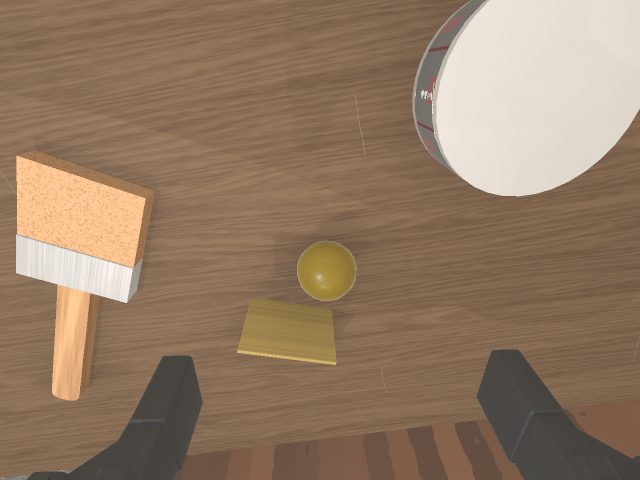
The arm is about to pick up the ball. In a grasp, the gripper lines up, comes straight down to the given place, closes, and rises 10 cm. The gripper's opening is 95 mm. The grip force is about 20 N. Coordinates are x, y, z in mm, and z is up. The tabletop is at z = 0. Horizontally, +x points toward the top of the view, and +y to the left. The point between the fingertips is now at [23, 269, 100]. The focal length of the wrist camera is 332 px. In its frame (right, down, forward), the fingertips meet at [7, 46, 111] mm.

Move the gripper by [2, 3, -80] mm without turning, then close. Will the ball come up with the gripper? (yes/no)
yes

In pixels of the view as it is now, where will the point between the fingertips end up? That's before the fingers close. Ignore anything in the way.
[323, 253]

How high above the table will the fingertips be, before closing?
20 mm
